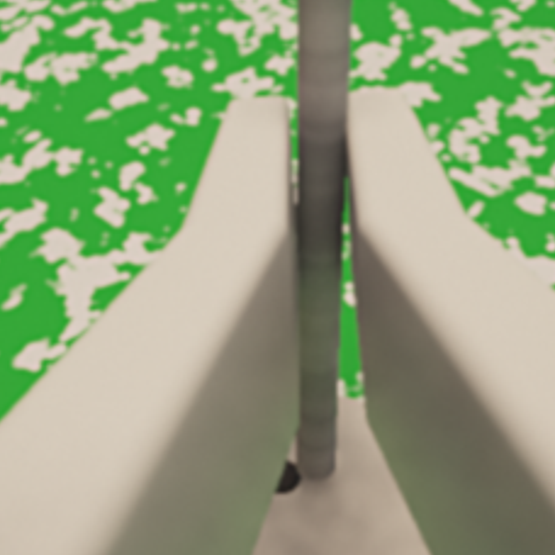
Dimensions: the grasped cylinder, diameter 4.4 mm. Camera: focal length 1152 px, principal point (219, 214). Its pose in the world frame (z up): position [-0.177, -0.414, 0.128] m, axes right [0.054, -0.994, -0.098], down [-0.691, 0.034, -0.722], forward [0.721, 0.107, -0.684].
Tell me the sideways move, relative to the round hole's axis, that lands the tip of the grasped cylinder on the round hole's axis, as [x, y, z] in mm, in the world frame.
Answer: [-0.3, 4.0, 0.0]
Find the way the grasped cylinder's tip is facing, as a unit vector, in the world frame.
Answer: [-0.07, 0.05, -1.00]
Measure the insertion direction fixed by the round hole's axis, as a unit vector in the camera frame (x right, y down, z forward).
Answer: [0.10, 0.72, 0.68]
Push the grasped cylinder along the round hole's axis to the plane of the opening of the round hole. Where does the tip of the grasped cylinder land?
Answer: (316, 474)
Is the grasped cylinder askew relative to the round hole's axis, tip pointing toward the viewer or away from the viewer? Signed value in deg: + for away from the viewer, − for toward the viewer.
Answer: -4.0
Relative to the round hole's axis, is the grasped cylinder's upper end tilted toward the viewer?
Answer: No
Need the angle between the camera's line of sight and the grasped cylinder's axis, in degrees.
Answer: 38.3 degrees
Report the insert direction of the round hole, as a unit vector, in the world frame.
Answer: [0.00, 0.00, -1.00]
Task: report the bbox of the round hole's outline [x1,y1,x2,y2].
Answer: [260, 459, 301, 494]
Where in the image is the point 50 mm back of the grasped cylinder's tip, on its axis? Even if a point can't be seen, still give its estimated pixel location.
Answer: (322, 86)
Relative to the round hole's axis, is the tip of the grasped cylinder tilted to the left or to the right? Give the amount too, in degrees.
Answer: Left, 3.3 degrees
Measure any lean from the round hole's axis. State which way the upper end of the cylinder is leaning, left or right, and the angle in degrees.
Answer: Right, 3.3 degrees
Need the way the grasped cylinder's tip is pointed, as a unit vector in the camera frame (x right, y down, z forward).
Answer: [0.04, 0.77, 0.63]
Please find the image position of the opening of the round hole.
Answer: (280, 476)
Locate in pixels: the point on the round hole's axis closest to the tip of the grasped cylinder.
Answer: (280, 468)
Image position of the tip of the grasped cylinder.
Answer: (315, 466)
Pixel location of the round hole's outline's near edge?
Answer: (282, 494)
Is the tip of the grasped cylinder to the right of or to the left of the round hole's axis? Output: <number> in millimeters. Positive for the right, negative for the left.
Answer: 4.0
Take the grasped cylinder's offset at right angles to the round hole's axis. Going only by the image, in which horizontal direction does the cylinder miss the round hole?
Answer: Rightward
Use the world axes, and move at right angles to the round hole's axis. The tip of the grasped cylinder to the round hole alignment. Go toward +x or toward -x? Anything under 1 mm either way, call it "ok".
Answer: ok
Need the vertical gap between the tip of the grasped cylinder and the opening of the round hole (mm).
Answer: 1.6 mm
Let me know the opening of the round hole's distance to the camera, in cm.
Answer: 13.3 cm
